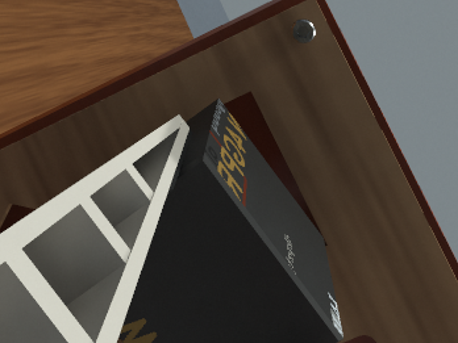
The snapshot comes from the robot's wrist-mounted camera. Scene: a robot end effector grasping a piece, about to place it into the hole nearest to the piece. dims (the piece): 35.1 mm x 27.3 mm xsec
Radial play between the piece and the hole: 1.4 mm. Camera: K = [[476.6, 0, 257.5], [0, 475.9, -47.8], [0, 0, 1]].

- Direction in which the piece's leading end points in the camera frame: [0.01, -0.04, 1.00]
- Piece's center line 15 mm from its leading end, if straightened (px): [200, 254]
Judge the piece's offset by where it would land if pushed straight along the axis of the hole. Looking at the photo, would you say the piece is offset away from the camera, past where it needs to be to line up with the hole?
No
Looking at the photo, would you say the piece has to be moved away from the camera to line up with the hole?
Yes
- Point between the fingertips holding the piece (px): [213, 239]
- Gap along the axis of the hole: 11.7 mm
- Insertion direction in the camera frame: [0.09, -0.01, 1.00]
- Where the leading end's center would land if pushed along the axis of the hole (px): [225, 178]
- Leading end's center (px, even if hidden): [216, 206]
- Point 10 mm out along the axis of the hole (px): [221, 220]
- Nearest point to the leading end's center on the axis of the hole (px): [220, 225]
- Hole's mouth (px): [229, 195]
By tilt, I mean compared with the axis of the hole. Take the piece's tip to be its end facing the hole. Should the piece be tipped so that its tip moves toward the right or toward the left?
Its tip should move toward the right.
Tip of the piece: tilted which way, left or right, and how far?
5° to the left
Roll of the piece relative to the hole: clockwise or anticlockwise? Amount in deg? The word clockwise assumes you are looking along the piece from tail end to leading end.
Anticlockwise, 10°
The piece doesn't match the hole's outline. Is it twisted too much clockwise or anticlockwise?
anticlockwise
